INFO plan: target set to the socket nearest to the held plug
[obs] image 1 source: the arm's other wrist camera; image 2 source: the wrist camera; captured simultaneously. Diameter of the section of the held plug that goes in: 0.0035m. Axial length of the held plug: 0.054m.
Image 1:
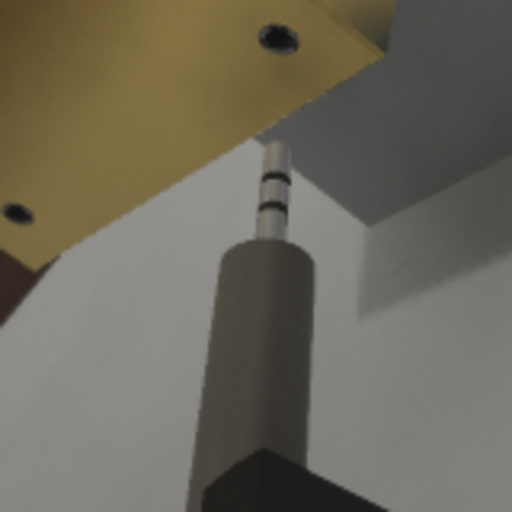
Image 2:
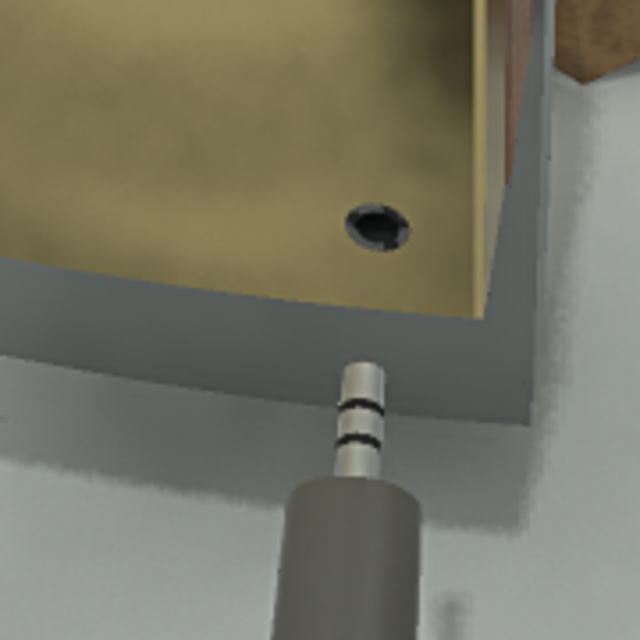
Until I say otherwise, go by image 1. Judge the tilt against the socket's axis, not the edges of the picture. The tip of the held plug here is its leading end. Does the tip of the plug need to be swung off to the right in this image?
Yes.

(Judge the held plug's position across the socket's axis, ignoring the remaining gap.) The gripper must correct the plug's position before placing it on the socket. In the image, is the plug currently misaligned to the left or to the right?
To the right

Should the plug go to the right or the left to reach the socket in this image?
The left

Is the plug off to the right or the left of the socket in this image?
The right

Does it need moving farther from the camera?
No.

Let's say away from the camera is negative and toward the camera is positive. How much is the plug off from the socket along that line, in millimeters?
-0.8 mm

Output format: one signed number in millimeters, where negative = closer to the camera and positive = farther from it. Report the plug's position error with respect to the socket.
0.8

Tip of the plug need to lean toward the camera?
Yes

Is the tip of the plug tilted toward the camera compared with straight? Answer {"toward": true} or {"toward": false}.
{"toward": false}
